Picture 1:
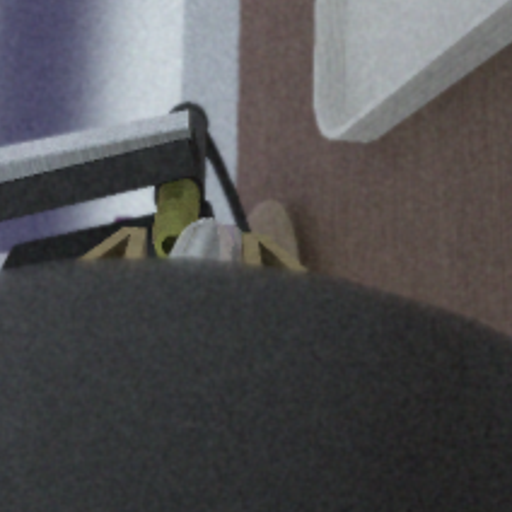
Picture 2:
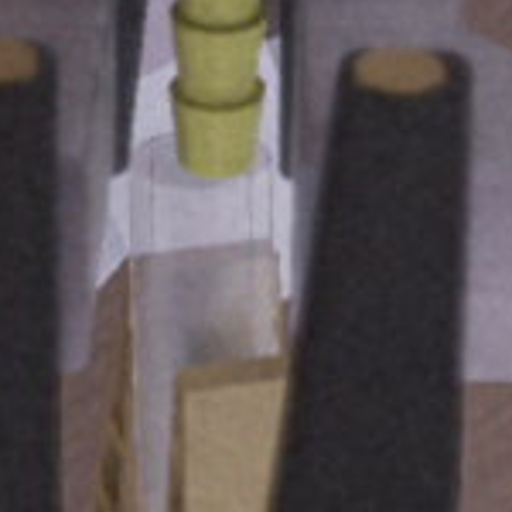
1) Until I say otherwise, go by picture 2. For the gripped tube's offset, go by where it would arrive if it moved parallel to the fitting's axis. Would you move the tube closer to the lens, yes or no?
Yes

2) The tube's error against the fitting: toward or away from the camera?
Away

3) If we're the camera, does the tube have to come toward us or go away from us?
toward us

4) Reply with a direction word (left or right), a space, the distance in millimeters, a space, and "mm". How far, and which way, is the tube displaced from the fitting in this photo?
left 1.2 mm

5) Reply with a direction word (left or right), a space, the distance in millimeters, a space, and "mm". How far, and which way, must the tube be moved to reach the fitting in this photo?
right 1.2 mm

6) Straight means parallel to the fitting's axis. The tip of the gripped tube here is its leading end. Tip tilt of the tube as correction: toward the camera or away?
As correction, the tip should be tilted 7° toward the camera.

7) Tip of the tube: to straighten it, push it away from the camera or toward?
Toward

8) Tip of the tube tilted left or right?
Left

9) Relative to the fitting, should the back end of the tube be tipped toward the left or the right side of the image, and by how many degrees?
Toward the left side, 2 degrees
